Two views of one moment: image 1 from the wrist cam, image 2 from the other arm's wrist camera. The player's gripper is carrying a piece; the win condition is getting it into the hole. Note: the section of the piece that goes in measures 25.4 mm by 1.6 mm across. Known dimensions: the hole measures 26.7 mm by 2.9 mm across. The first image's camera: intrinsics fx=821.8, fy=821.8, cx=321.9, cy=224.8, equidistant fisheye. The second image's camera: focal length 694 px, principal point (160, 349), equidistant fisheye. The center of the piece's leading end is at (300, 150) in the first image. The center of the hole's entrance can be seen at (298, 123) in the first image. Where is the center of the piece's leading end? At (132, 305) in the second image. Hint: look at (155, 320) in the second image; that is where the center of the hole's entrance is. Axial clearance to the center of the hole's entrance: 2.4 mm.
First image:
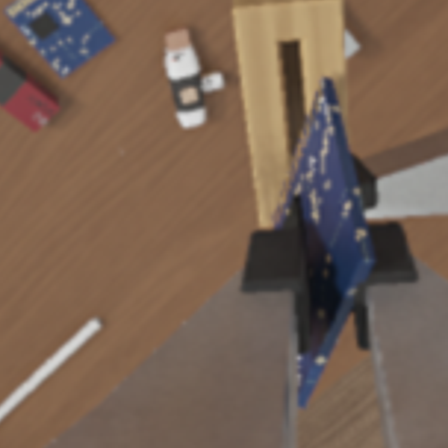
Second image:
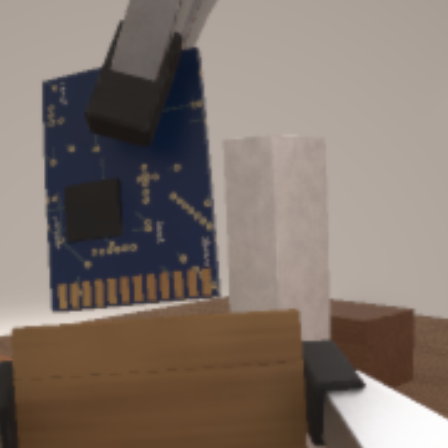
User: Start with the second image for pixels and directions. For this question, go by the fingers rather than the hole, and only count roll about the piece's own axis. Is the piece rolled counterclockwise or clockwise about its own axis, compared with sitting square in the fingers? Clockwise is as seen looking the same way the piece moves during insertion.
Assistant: Clockwise
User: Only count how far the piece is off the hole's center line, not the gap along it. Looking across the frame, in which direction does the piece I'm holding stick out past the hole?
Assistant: To the left.
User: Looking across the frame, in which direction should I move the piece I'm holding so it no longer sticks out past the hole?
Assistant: To the right.
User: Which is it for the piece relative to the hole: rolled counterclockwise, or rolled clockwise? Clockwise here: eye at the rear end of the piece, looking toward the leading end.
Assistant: Clockwise
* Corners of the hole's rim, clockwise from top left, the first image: (280, 43), (301, 41), (313, 194), (295, 196)
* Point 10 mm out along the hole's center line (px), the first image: (303, 164)
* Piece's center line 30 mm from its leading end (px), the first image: (324, 299)
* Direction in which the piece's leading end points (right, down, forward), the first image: [-0.11, -0.65, 0.75]
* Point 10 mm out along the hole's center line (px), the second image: (150, 250)
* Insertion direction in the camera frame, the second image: [0.07, 1.00, -0.01]
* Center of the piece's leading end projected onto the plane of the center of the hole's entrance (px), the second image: (134, 321)
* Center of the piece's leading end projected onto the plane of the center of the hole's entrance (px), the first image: (299, 140)
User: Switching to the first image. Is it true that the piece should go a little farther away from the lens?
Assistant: No
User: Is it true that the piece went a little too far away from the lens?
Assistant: Yes
